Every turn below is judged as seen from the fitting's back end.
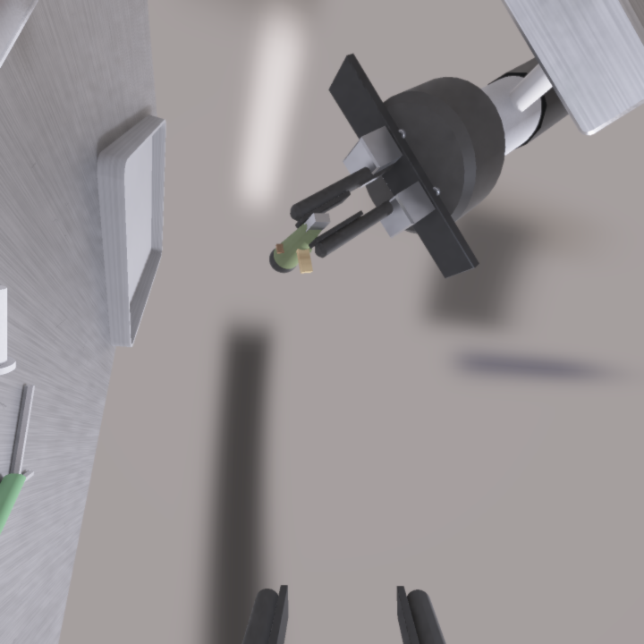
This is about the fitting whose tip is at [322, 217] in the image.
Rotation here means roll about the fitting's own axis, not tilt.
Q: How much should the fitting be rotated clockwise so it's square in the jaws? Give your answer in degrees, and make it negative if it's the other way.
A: 26
